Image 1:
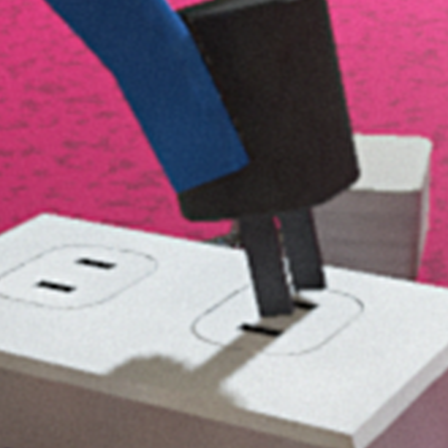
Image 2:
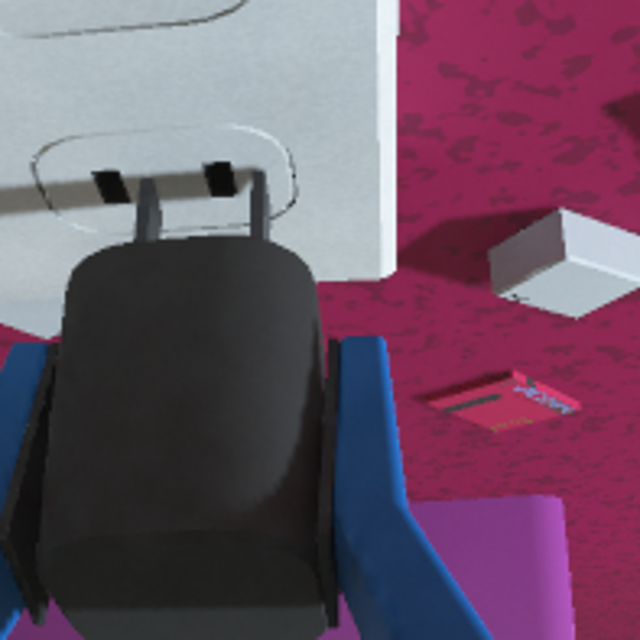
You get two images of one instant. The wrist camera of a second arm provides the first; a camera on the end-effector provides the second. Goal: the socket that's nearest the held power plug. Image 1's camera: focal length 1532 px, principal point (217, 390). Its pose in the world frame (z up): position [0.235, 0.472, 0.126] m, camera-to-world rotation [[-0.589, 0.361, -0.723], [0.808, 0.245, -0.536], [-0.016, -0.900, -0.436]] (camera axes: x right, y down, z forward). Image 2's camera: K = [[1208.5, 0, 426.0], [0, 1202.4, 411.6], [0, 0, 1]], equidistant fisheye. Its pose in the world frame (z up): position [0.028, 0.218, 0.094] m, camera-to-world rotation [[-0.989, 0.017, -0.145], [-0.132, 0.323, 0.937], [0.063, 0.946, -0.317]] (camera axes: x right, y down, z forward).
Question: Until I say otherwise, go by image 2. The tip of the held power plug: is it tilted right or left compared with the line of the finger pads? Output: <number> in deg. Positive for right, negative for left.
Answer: -3.0
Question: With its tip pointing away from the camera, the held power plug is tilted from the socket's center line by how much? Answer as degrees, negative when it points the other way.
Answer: 13.3
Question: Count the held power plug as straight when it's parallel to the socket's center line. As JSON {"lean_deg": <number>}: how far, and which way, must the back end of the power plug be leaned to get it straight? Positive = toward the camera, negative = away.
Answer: {"lean_deg": -13.3}
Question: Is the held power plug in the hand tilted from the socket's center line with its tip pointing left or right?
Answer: right
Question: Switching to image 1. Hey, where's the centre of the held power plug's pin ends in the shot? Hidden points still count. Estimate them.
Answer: (294, 303)
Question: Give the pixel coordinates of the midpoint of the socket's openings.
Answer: (278, 316)
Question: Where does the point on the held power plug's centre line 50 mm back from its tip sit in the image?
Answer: (231, 9)
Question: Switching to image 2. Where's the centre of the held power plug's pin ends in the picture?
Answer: (206, 190)
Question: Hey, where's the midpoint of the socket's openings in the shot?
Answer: (165, 183)
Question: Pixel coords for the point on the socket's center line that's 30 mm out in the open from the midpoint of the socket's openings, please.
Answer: (160, 433)
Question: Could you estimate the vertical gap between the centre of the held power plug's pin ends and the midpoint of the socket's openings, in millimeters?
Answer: 1 mm
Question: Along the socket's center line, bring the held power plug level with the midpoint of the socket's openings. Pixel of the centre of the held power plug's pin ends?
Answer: (206, 183)
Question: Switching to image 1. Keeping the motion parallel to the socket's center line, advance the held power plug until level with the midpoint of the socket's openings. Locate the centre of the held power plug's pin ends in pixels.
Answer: (294, 308)
